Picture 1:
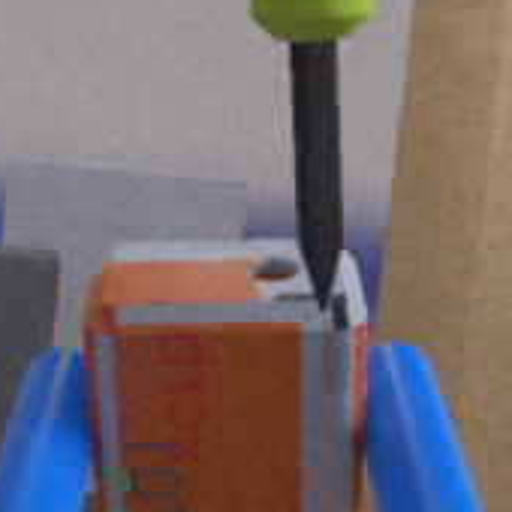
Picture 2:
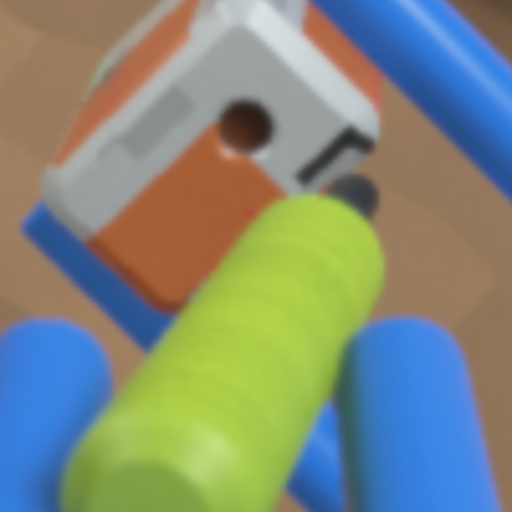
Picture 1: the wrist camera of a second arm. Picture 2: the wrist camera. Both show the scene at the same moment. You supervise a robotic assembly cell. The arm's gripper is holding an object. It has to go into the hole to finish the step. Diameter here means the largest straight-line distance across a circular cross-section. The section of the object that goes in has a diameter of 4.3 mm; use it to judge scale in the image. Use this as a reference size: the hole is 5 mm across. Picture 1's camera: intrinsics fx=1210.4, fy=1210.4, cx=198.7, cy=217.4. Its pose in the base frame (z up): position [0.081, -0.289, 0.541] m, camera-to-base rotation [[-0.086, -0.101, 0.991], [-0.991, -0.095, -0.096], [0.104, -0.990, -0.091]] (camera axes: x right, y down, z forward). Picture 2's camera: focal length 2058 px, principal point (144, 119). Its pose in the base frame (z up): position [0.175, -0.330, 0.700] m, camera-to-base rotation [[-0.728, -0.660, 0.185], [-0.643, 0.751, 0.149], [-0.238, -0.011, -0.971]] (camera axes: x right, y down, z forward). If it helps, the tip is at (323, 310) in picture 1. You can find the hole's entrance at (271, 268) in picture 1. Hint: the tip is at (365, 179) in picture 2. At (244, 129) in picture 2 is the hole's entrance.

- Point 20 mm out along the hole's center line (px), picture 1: (269, 75)
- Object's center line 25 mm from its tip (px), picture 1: (312, 38)
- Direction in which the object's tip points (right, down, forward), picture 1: [0.06, 0.97, 0.24]
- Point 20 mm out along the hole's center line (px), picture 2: (225, 206)
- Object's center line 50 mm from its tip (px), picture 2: (248, 365)
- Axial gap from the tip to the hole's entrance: 0 mm
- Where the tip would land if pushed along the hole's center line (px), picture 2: (365, 178)
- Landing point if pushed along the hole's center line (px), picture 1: (323, 314)
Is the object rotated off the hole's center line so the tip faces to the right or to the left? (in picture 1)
Right
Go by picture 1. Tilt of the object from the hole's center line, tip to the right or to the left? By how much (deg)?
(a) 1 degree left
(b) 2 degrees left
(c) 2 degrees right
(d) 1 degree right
c
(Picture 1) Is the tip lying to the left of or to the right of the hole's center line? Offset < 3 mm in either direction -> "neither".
Right
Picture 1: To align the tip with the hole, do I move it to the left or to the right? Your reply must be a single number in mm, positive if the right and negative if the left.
-5
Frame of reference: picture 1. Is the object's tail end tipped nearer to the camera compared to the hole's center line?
No
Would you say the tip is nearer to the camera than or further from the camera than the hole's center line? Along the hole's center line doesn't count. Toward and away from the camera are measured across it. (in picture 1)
Nearer
